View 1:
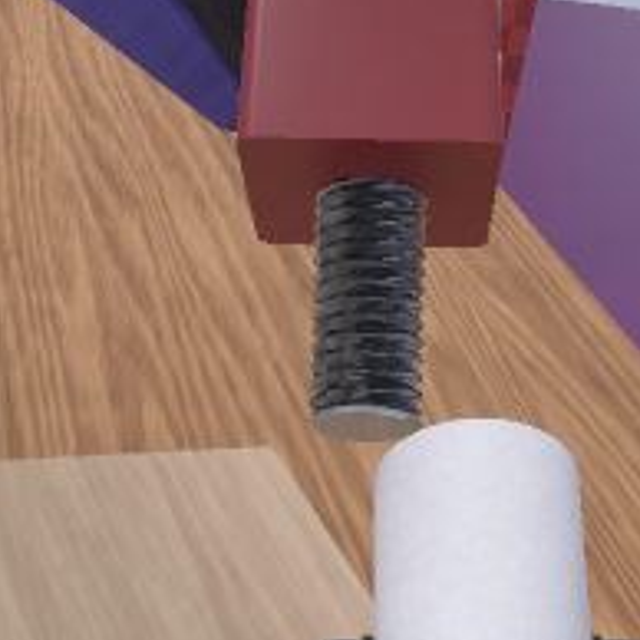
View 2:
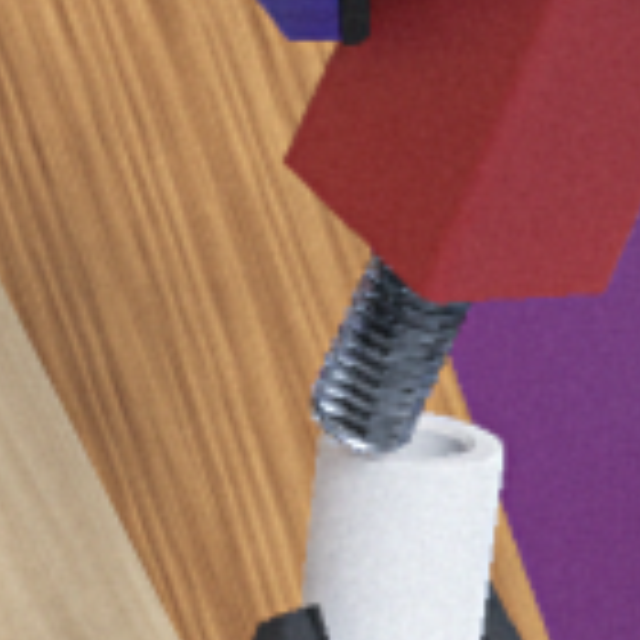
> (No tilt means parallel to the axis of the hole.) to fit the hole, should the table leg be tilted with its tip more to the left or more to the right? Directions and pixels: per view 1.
right

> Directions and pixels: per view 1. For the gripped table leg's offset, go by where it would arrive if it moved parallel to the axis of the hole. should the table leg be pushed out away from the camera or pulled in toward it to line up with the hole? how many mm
pushed out away from the camera, 3.0 mm

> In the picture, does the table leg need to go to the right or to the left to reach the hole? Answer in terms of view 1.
It needs to go to the right.

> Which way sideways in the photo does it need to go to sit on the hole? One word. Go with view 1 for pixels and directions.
right

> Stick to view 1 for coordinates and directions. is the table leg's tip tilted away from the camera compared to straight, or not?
yes

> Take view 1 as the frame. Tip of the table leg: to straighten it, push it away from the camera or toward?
Toward

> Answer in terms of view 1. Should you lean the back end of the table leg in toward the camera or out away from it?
away
